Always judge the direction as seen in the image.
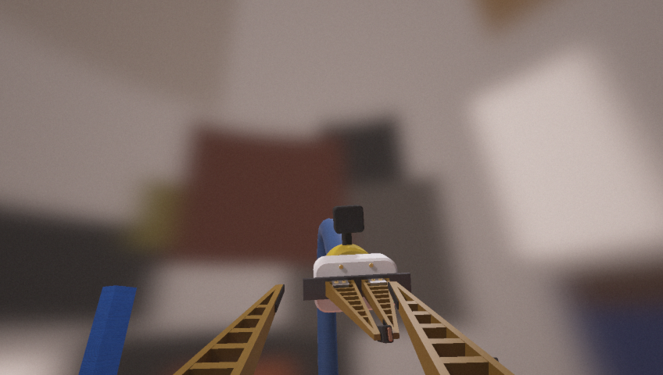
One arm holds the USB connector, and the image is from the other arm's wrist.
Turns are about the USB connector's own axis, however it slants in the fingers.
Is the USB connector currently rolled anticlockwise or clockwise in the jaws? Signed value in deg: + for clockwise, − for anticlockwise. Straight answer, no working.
-0.5
